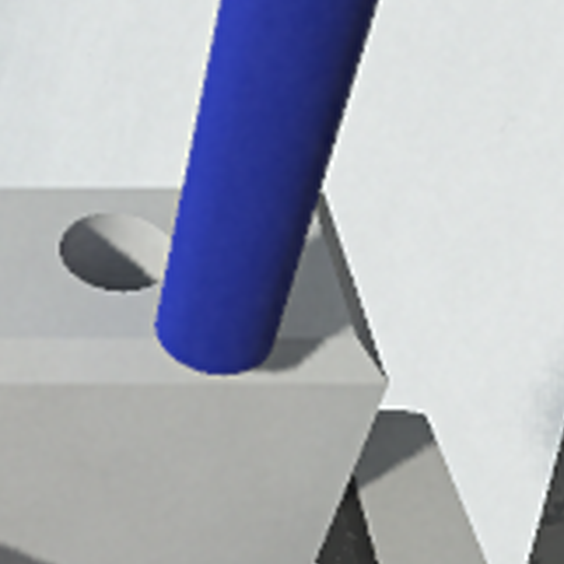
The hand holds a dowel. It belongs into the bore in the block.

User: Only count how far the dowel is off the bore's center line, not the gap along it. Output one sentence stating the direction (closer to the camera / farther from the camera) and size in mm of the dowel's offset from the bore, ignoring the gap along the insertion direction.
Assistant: The dowel is 7.2 mm closer to the camera.
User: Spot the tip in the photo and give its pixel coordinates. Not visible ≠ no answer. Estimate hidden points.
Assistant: [211, 342]
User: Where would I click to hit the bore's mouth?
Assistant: [116, 251]
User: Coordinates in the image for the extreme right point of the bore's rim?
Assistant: [173, 261]
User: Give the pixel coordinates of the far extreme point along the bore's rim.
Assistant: [125, 214]
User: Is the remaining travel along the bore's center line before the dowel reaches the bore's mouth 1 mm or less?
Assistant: yes
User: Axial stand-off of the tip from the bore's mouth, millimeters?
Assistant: 0.4 mm
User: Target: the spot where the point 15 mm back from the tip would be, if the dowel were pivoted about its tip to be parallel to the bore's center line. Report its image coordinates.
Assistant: [256, 162]
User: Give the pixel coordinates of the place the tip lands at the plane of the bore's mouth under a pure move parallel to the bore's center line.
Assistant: [210, 345]
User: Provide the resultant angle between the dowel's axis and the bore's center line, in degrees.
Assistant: 0
